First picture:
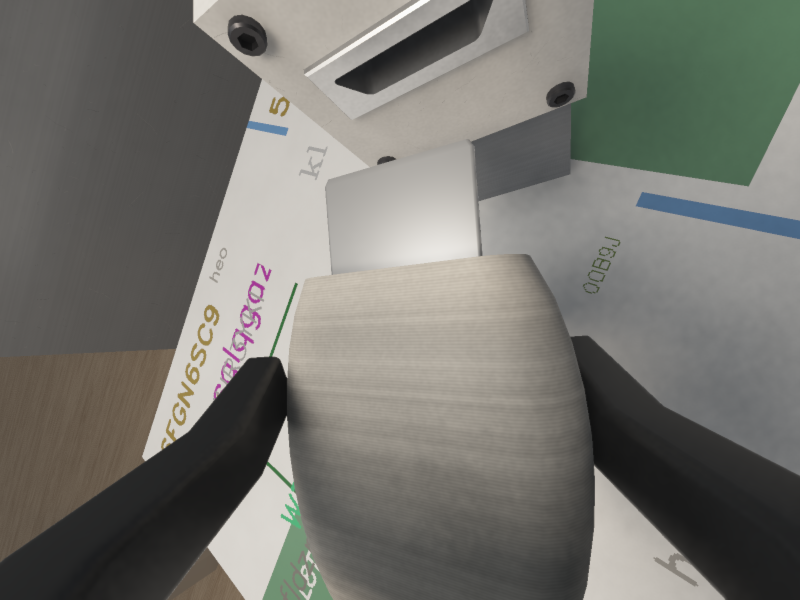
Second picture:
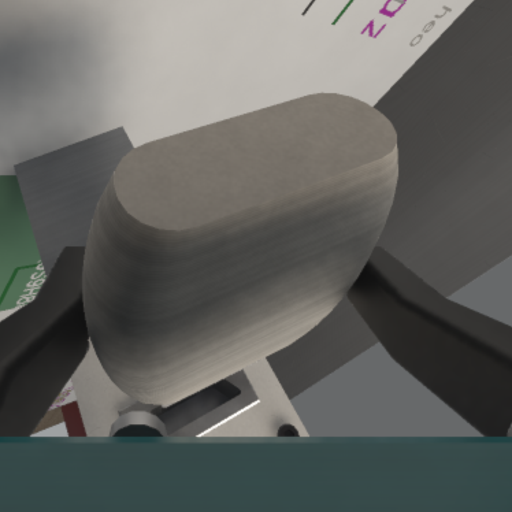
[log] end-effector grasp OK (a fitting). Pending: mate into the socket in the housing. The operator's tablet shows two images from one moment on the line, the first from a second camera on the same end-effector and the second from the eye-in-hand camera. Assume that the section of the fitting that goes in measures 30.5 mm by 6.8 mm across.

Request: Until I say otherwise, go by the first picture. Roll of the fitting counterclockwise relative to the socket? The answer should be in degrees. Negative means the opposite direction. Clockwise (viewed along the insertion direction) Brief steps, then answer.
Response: Across its leading end, its midline runs from (338, 184) to (470, 147)
Matched to the socket, that would run from (339, 184) to (469, 146)
So it's rolled about 1° clockwise
So: -1
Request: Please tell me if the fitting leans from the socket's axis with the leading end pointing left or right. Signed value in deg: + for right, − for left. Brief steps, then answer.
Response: Leading end at (397, 167)
50 mm back along its center line: (417, 427)
If it were straight, that would be at (425, 441)
The difference has a component of 9.3 px left
At about 5.54 px/mm, that's 9.3 / 5.54 = 1.7 mm
Its tail end leans asin(1.7 / 50) = 2° that way, so its leading end points right
So: 2
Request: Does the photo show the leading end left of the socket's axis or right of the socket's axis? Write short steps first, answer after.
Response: Leading end at (397, 167), socket at (412, 55)
Gap along the axis ≈ 18.1 mm
Pushed straight in, it lands at (389, 83)
Its miss has a component of 26.3 px left
Scale that way ≈ 5.26 px/mm
Offset = 26.3 / 5.26 = 5.0 mm
So: left
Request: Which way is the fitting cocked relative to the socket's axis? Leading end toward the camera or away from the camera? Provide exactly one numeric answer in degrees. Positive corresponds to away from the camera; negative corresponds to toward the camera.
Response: -8
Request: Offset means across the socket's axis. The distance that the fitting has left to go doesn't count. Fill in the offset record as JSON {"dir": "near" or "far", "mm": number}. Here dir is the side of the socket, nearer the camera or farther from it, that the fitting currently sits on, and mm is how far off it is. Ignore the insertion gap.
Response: {"dir": "far", "mm": 5.4}
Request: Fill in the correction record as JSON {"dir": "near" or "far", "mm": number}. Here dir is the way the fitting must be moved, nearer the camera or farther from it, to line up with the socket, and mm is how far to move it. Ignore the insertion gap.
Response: {"dir": "near", "mm": 5.4}
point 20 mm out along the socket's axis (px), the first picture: (424, 156)
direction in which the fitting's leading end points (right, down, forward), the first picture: [-0.07, -1.00, 0.00]
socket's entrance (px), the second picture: (189, 405)
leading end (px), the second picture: (209, 370)
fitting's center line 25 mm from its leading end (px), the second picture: (219, 328)
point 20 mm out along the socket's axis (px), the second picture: (192, 393)
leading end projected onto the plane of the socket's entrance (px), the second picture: (204, 383)
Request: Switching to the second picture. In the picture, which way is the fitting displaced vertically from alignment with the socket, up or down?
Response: Up
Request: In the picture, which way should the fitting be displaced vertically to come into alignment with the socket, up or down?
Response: Down
